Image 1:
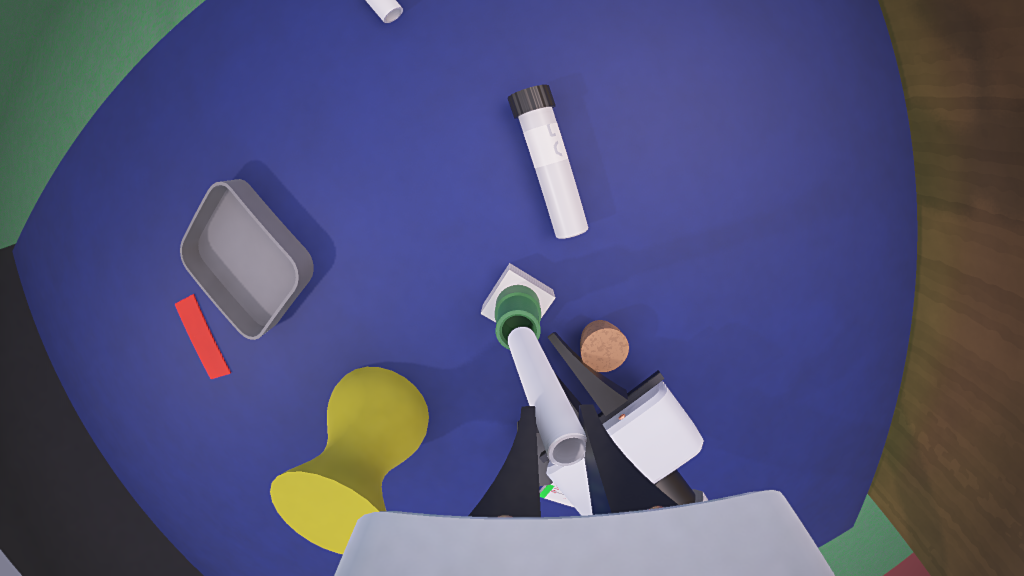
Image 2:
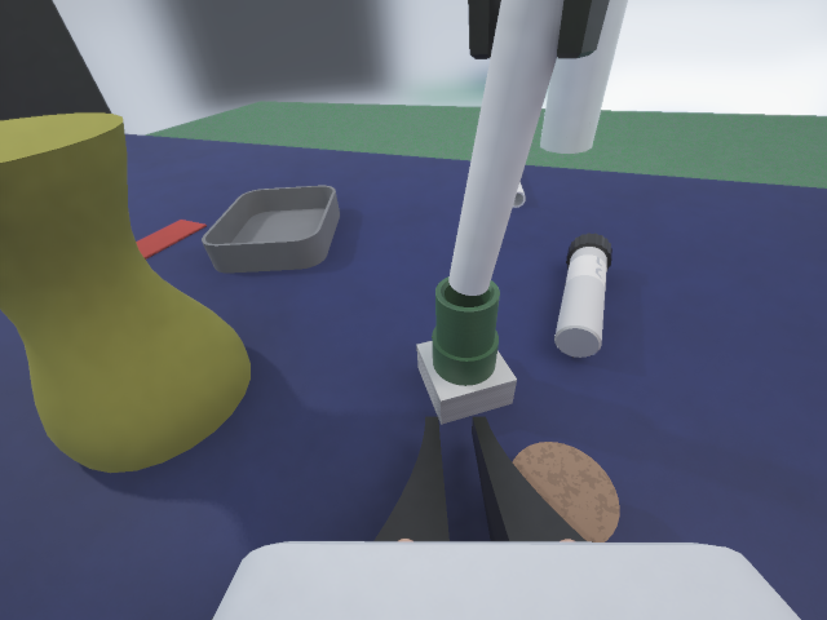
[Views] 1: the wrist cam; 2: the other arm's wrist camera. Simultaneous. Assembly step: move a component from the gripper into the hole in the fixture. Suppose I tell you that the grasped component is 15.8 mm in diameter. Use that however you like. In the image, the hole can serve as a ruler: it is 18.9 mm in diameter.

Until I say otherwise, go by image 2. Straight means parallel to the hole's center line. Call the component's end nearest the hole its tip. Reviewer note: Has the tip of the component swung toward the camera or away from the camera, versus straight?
The tip has swung 5° away from the camera.
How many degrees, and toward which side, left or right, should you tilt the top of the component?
8 degrees, left
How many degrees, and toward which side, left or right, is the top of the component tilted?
8 degrees, right
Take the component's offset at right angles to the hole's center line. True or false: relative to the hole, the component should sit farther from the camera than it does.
True
